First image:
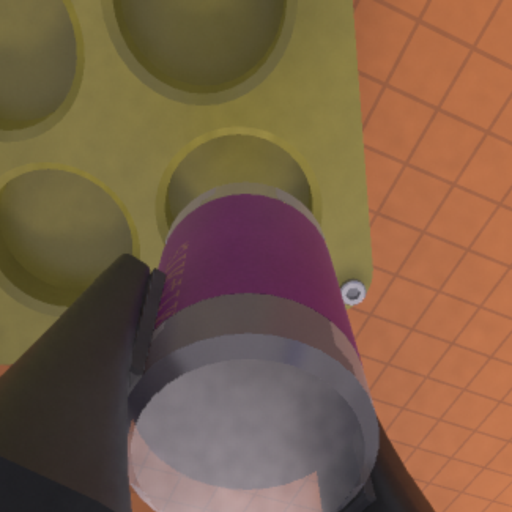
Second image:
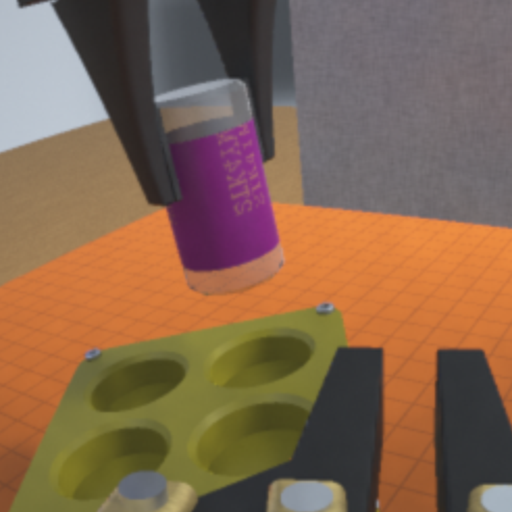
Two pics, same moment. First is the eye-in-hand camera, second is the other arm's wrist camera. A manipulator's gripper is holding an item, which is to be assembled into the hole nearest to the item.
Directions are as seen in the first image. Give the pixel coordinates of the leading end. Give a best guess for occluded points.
[245, 260]

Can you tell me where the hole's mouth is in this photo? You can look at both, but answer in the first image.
[238, 214]

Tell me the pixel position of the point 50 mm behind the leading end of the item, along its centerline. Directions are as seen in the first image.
[247, 411]

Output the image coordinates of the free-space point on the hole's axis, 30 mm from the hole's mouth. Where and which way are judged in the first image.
[238, 266]

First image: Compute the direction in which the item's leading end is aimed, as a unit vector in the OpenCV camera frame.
[-0.01, -0.54, 0.84]

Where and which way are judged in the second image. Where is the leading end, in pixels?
[236, 276]

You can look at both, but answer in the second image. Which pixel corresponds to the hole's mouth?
[258, 356]

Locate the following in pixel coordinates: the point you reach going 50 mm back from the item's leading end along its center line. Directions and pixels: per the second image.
[198, 121]

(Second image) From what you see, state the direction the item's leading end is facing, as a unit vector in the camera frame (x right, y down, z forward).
[0.16, 0.89, 0.43]

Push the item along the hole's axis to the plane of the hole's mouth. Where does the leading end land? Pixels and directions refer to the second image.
[257, 354]

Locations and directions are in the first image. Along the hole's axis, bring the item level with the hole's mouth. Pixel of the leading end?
[244, 211]

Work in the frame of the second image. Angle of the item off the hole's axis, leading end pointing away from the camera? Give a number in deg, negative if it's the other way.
0

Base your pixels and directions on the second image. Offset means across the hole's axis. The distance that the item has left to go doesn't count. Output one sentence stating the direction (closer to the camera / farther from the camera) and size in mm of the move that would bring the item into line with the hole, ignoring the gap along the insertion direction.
Move it 1.5 mm closer to the camera.

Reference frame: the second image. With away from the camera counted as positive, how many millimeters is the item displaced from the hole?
1.5 mm

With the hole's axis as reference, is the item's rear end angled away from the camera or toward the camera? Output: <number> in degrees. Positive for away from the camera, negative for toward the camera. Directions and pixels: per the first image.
0

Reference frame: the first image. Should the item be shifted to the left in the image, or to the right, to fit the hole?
It should be shifted to the left.
